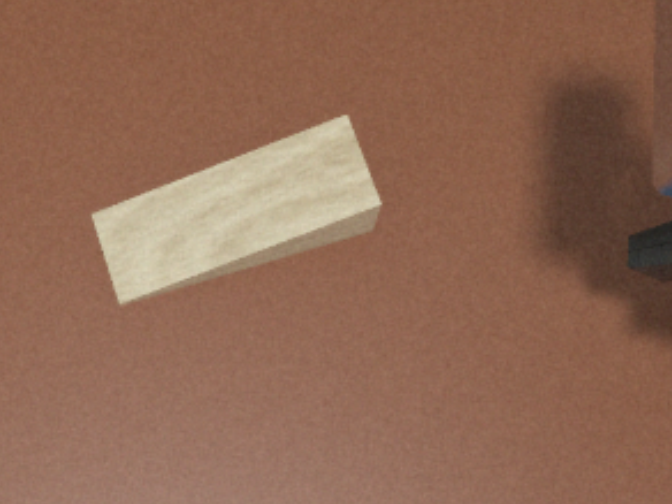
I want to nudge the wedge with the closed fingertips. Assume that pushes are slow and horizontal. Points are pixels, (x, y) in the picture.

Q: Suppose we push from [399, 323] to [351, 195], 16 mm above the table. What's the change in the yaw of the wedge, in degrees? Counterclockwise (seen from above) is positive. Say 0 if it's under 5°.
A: 17
